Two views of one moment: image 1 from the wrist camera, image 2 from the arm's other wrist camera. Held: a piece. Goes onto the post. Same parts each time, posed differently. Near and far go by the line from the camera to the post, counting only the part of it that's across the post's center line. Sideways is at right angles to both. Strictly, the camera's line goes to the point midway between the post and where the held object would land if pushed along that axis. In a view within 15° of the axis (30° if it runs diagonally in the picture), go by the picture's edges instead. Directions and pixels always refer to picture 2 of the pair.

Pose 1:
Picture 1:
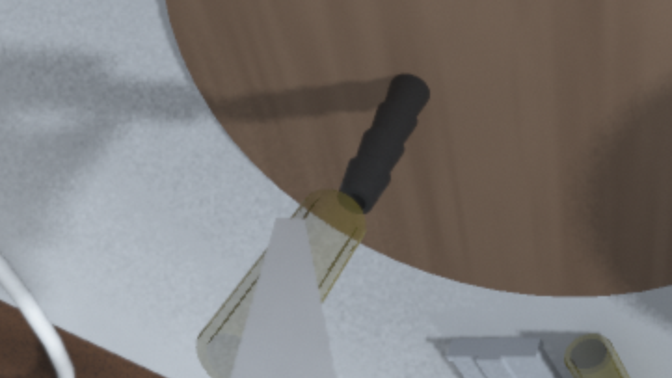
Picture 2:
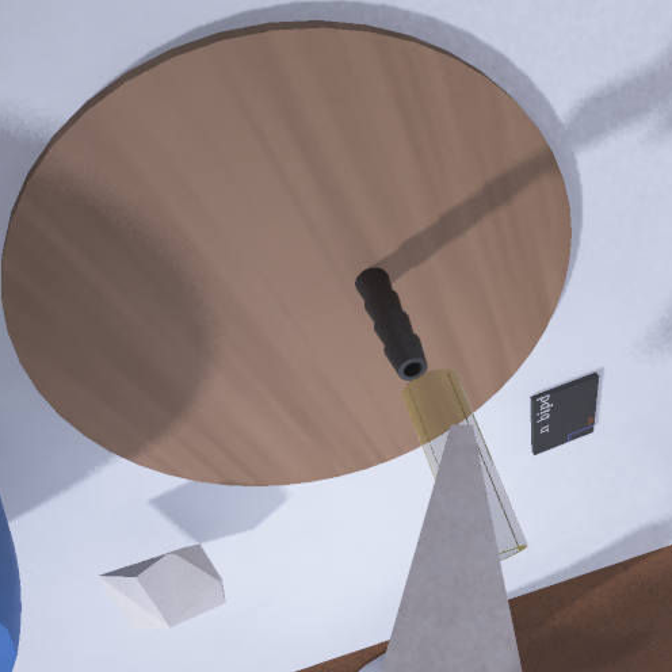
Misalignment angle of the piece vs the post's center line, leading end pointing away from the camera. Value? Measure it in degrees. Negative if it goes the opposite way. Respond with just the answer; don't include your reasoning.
-17
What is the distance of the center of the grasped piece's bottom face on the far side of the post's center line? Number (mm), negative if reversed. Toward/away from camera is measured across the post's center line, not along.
0.4

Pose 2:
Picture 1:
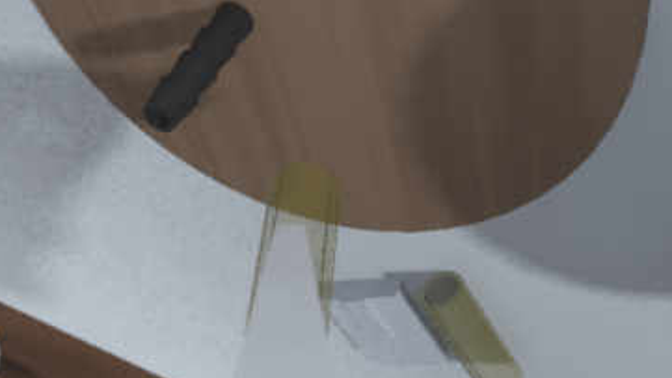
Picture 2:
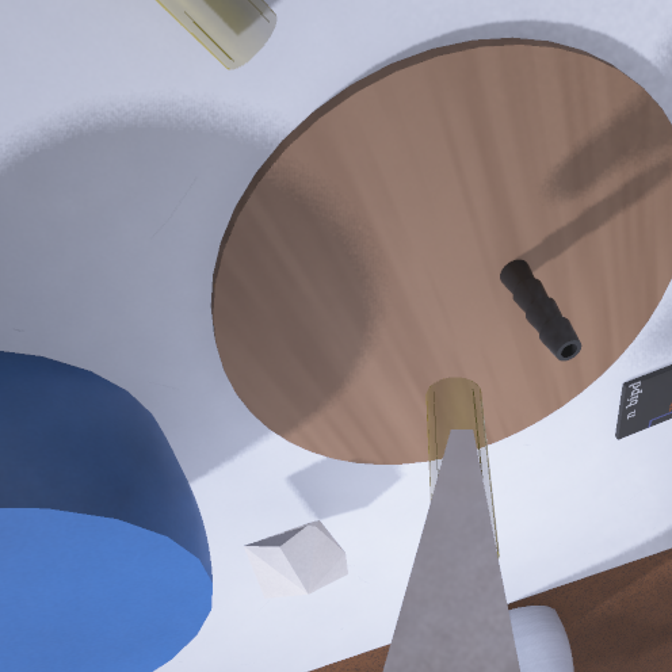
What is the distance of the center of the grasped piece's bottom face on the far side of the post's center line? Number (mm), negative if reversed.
-12.1

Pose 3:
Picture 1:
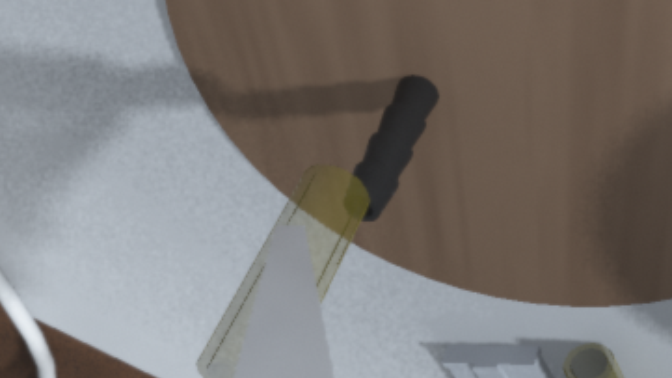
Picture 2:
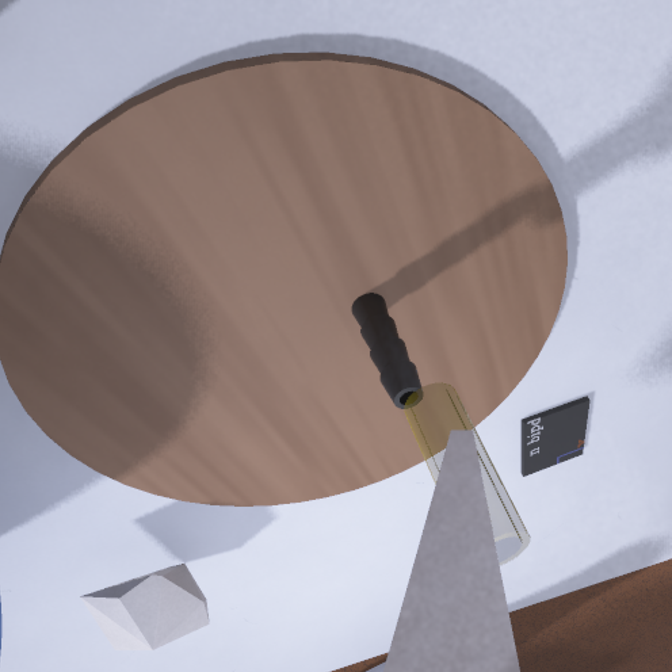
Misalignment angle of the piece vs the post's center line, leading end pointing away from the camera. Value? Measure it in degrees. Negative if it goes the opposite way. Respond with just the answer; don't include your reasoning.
0
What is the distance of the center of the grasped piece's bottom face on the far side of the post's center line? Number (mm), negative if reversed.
3.7

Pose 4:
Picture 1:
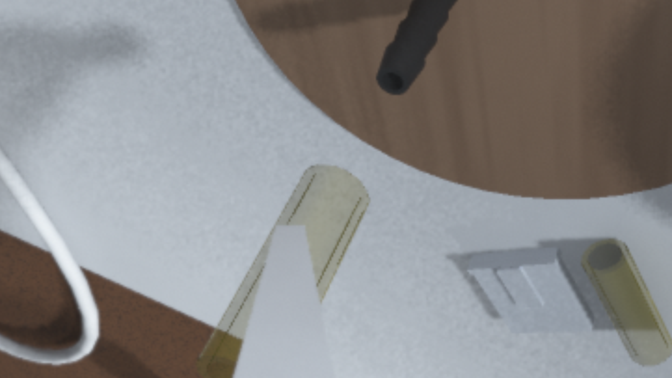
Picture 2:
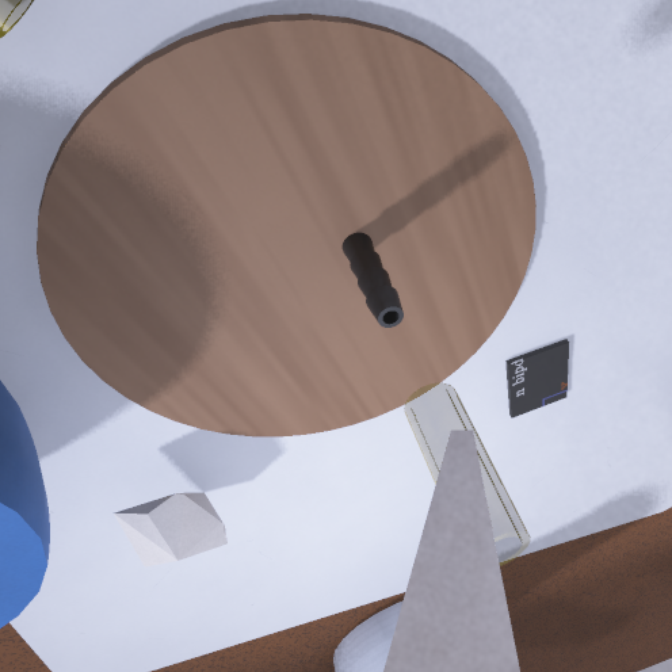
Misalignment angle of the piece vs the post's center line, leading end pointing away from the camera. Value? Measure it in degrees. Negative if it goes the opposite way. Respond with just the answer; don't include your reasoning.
0
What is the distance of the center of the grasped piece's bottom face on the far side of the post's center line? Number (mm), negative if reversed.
0.0

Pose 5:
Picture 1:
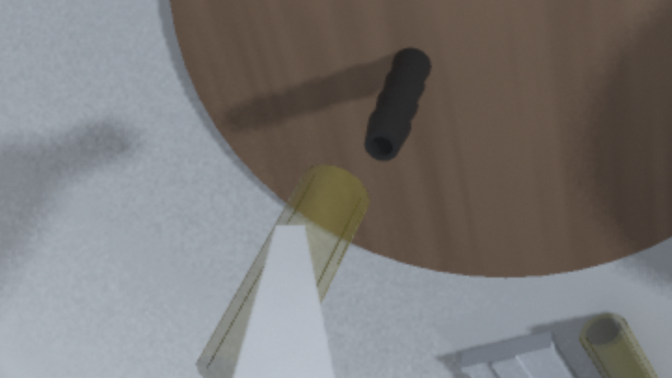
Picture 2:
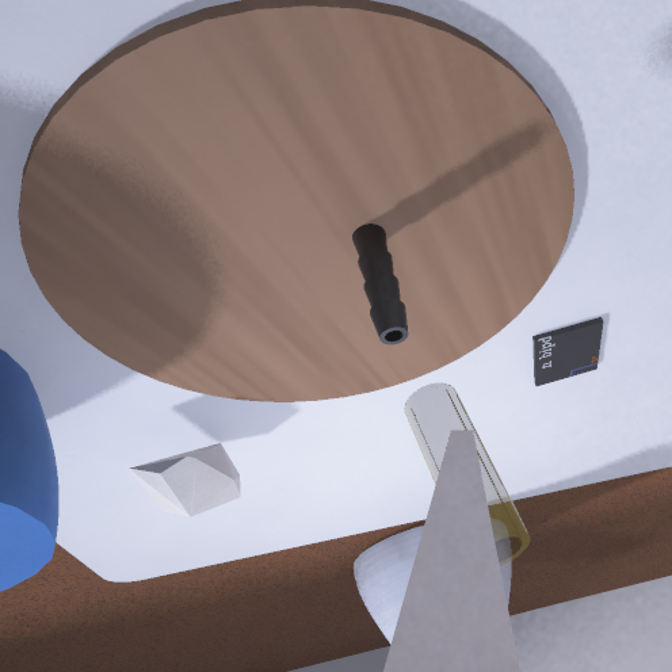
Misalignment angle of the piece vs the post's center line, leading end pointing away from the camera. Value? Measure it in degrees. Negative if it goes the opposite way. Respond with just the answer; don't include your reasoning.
10
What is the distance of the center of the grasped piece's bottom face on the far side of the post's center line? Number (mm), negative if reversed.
2.2
